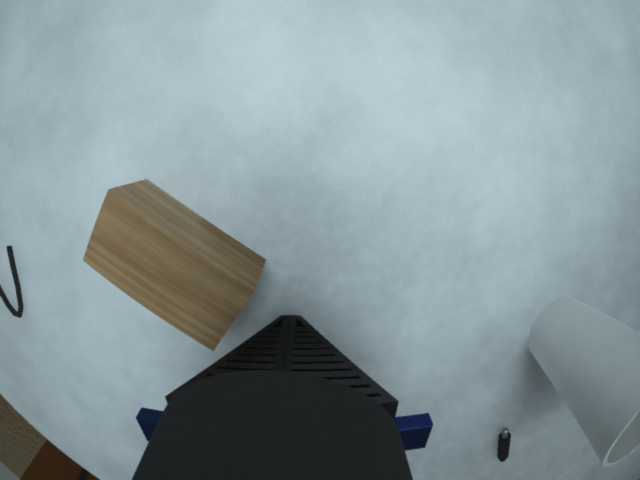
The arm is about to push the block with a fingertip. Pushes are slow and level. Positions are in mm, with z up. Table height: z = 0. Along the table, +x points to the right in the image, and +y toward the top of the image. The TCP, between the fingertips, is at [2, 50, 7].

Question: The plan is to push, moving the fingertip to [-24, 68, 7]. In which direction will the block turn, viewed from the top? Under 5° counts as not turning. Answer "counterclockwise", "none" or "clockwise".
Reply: none

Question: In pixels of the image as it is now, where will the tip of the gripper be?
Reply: [234, 287]
